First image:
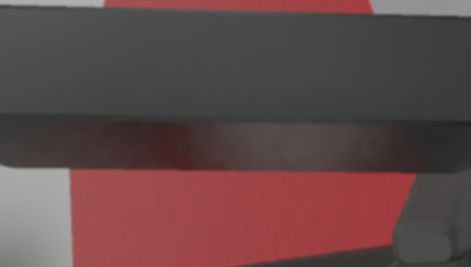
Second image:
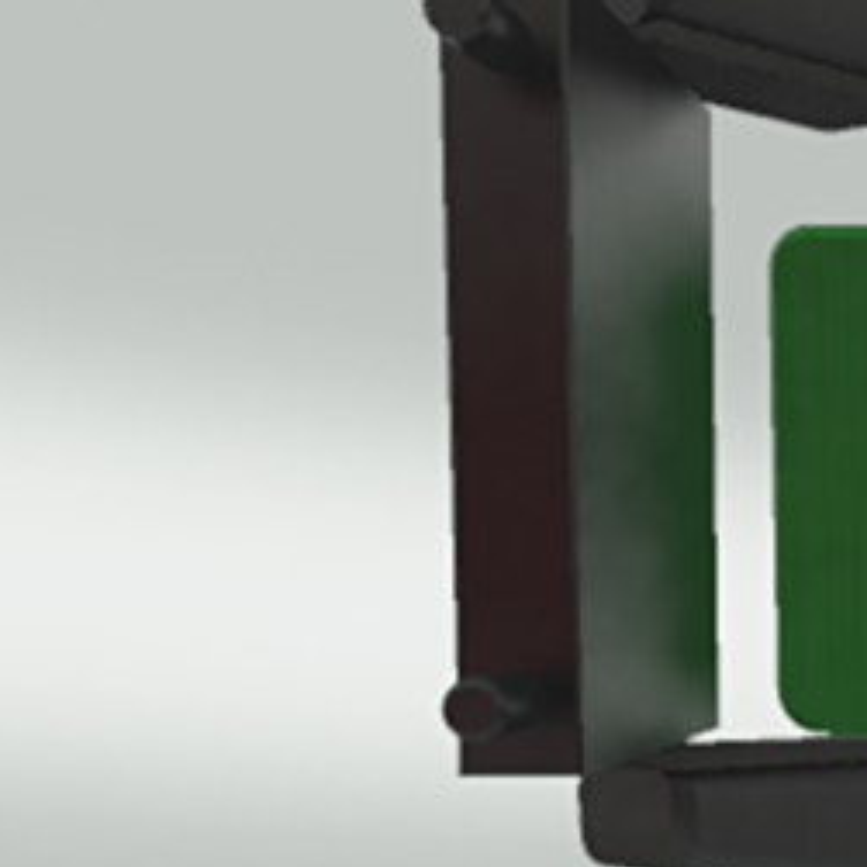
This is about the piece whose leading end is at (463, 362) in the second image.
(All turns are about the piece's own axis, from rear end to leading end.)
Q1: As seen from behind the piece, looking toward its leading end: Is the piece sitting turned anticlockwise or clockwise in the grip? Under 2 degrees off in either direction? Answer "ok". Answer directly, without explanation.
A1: ok
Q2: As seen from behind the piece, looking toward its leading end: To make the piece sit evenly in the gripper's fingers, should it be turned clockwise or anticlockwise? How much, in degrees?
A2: Clockwise, 1 degree
